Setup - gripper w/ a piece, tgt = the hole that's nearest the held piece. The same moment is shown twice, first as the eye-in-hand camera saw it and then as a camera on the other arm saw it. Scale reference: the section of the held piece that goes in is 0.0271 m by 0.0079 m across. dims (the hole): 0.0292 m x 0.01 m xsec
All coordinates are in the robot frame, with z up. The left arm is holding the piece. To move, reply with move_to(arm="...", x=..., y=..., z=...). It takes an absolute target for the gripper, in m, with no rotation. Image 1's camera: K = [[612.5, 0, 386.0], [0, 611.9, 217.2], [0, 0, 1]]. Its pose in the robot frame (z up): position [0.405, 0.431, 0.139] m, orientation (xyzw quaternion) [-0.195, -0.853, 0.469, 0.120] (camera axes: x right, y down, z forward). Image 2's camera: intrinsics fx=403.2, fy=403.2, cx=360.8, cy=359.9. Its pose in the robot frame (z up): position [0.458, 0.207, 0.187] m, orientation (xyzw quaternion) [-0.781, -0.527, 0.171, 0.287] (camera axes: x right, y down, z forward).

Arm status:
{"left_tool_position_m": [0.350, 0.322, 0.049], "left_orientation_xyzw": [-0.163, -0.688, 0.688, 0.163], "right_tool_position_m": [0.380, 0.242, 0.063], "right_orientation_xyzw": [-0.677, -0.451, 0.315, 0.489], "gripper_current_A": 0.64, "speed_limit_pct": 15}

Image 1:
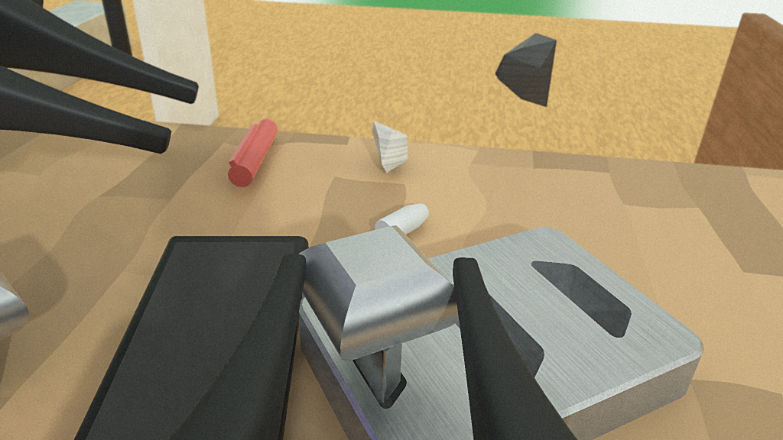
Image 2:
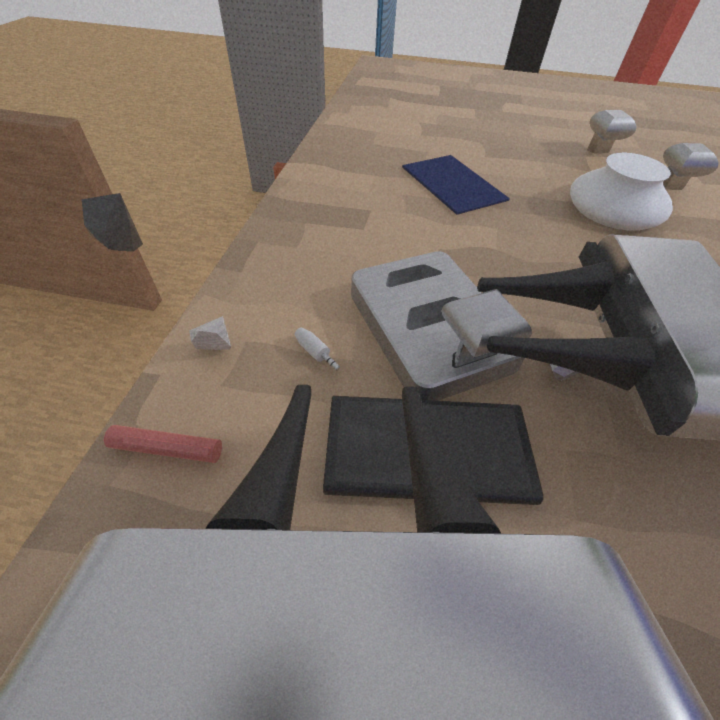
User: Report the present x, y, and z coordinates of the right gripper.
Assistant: [0.380, 0.242, 0.063]
